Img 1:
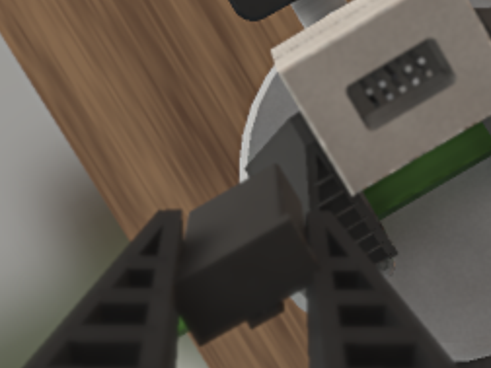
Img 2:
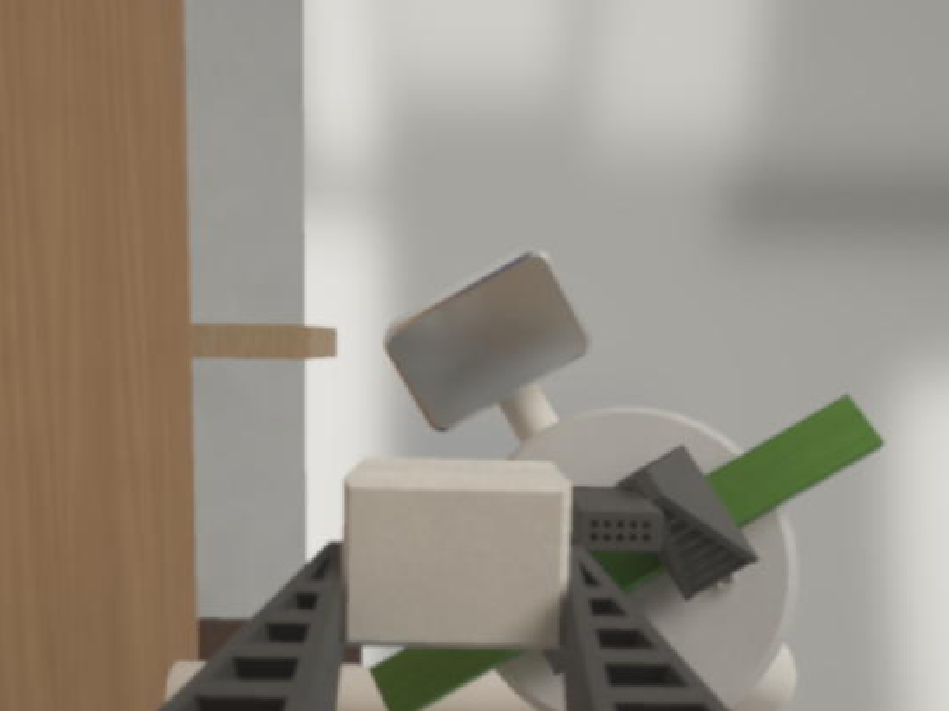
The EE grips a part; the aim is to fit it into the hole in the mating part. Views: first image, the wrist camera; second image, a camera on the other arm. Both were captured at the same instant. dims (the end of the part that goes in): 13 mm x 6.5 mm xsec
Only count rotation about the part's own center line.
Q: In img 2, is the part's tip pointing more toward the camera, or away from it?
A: Toward
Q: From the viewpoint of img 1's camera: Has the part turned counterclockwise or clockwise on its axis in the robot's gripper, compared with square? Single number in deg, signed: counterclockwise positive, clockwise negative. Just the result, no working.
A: +31
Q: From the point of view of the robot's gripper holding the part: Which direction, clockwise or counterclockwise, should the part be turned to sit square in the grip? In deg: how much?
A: Clockwise, 31 degrees
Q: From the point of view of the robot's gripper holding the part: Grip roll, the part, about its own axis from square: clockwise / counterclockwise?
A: Counterclockwise
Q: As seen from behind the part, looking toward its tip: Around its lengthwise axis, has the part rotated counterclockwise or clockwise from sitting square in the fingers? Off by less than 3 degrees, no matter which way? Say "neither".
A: Counterclockwise
